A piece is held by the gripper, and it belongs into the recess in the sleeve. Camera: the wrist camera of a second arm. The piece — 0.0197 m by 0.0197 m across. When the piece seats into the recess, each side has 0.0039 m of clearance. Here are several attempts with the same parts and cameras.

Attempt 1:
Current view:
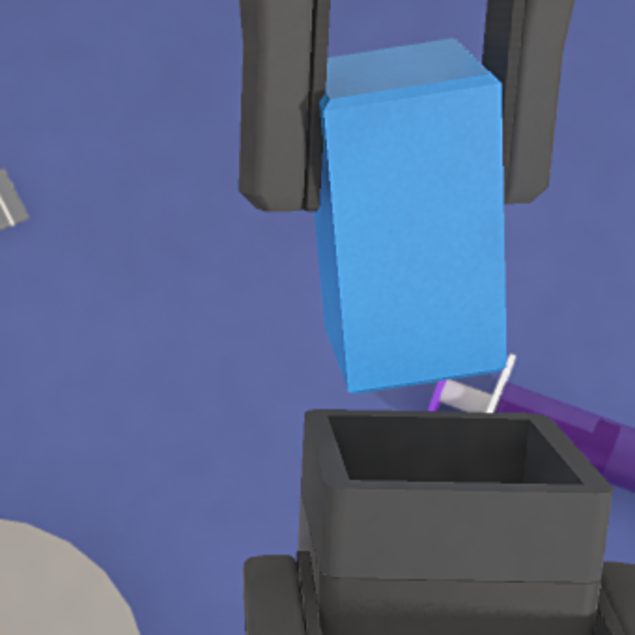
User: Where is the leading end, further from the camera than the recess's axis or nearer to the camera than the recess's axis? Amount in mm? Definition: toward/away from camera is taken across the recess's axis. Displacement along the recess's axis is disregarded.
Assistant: 8.8 mm further

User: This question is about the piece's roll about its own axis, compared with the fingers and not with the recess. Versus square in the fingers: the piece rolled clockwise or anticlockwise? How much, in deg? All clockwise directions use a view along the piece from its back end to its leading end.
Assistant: 18° clockwise

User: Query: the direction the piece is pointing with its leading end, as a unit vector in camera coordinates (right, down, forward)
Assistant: [0.14, 0.84, 0.52]

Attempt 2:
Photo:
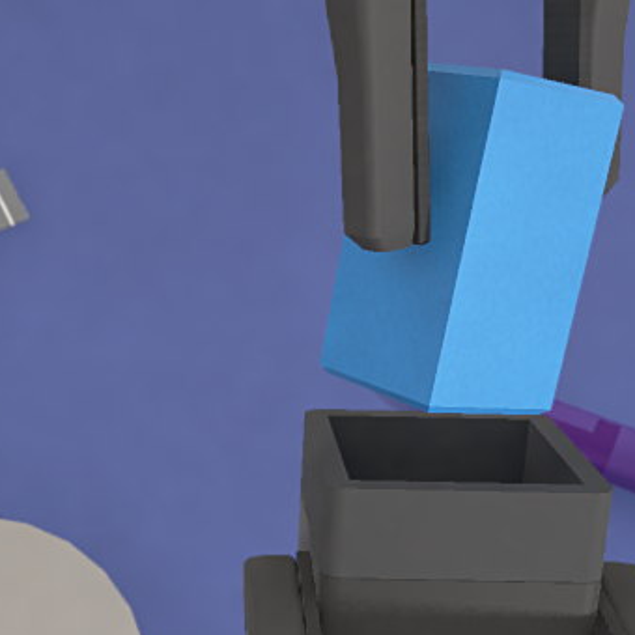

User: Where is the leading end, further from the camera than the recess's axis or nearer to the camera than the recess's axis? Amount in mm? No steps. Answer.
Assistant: 6.0 mm nearer

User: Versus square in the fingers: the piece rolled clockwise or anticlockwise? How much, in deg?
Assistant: 2° clockwise

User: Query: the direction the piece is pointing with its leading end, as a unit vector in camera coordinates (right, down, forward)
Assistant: [-0.16, 0.95, 0.27]
